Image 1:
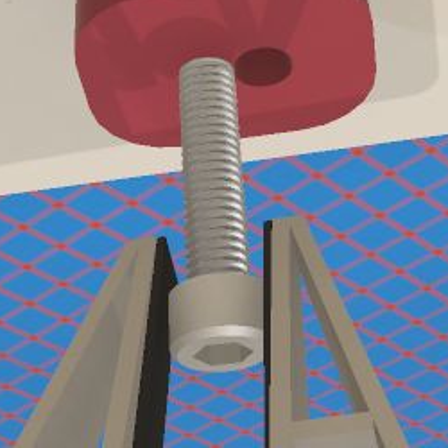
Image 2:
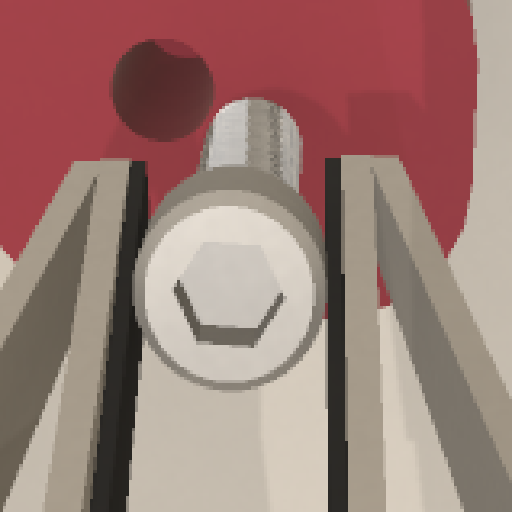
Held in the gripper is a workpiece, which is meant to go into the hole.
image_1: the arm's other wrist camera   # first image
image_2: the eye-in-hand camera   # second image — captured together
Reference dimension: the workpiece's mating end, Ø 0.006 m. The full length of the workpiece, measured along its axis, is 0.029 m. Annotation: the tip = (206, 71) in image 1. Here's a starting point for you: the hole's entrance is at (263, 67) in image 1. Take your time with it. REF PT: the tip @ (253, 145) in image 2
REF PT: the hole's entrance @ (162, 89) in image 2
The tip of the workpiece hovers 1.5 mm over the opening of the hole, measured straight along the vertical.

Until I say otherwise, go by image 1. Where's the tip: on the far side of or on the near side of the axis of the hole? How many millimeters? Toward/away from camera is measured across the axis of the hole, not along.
near side, 2 mm
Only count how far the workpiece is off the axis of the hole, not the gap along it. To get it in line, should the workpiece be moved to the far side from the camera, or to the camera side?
To the far side from the camera, 2 mm.
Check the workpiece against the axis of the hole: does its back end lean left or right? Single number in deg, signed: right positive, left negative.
-1
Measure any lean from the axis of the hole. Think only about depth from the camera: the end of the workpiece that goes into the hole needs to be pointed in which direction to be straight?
Away from the camera
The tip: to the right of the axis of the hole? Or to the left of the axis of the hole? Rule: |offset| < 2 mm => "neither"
left
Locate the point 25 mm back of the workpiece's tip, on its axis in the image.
(220, 313)
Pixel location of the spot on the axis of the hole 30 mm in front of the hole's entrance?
(296, 342)
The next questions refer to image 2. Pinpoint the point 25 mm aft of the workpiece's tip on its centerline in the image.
(232, 271)
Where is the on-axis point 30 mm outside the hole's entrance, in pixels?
(93, 297)
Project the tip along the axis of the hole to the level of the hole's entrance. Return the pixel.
(254, 136)
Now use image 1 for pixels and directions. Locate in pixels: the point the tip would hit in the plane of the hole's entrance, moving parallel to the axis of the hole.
(205, 59)
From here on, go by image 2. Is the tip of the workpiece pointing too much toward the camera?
No
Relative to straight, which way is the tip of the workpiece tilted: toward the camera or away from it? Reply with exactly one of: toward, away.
away
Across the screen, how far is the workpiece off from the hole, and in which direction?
6 mm to the right
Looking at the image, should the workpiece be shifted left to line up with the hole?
Yes
